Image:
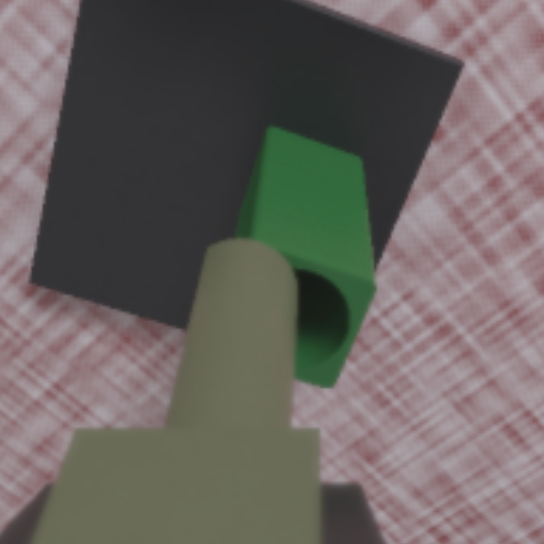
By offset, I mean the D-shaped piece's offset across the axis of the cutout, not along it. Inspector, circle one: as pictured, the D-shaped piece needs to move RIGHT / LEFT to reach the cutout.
Right
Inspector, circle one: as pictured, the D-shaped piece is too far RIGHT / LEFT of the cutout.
Left
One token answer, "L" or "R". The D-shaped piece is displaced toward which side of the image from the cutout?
L
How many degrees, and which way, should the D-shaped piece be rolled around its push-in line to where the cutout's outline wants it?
19.7° clockwise.
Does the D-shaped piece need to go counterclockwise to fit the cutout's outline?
No
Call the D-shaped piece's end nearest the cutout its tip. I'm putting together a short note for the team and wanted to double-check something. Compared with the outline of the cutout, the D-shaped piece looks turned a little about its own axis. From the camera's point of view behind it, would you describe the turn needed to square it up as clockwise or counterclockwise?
Clockwise
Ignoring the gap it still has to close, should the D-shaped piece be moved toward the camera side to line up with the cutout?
No
